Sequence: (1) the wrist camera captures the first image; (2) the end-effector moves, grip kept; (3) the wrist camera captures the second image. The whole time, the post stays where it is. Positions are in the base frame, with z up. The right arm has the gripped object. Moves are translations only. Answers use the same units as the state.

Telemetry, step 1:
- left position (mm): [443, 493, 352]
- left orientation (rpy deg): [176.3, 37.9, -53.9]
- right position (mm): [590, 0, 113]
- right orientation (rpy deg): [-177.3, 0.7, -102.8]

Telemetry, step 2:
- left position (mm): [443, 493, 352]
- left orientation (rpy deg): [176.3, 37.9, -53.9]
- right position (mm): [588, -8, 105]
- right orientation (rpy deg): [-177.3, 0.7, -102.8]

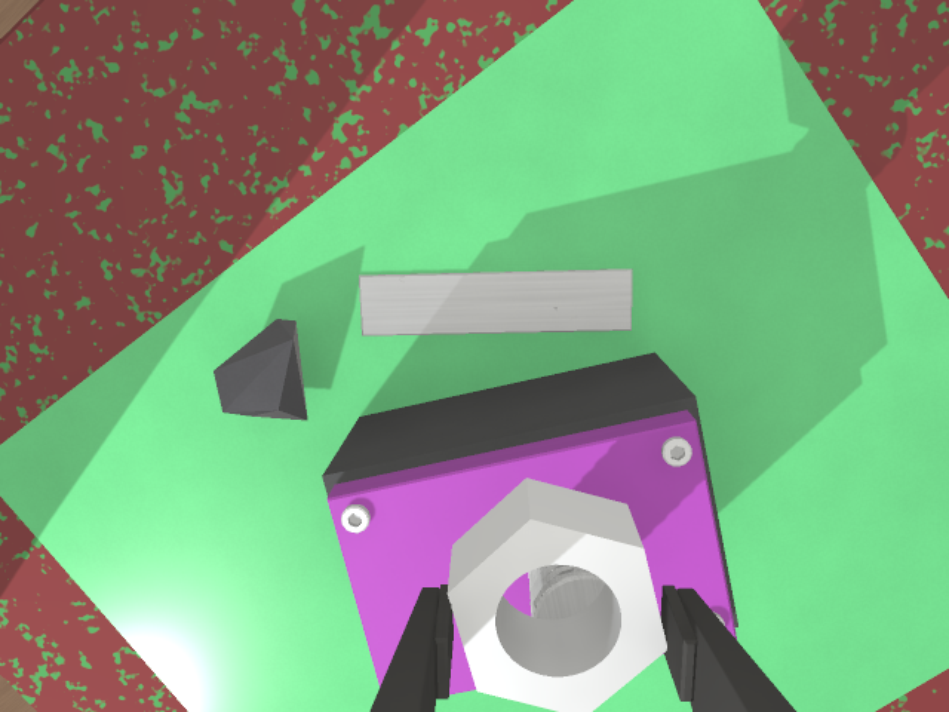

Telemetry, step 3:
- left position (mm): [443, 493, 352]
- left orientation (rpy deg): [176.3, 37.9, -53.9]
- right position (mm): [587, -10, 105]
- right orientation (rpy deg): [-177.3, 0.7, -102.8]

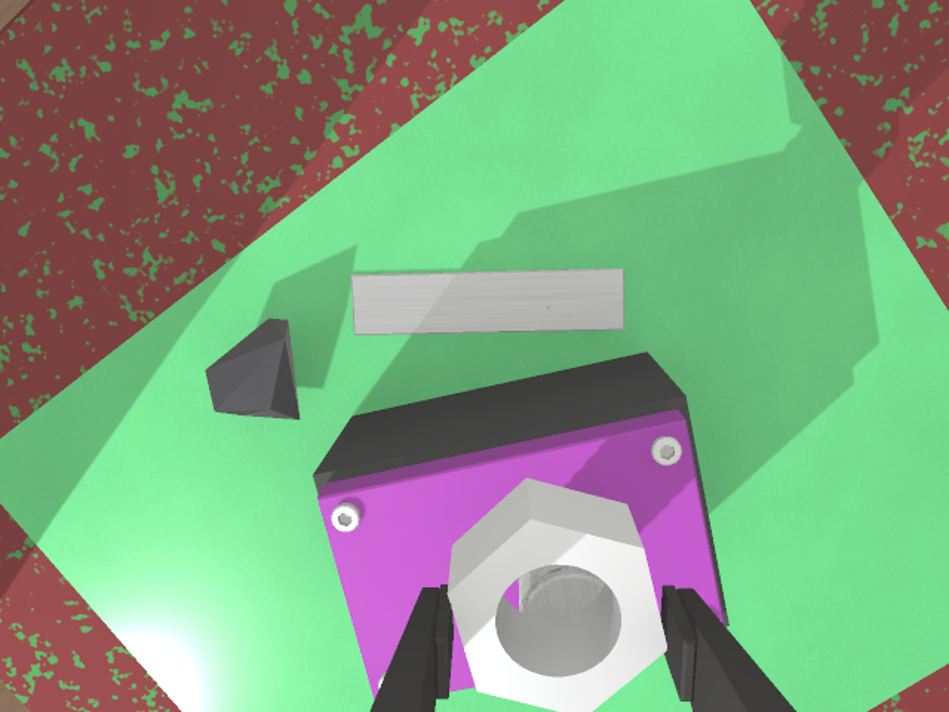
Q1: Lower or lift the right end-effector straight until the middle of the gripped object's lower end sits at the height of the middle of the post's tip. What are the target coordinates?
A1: [587, -10, 103]
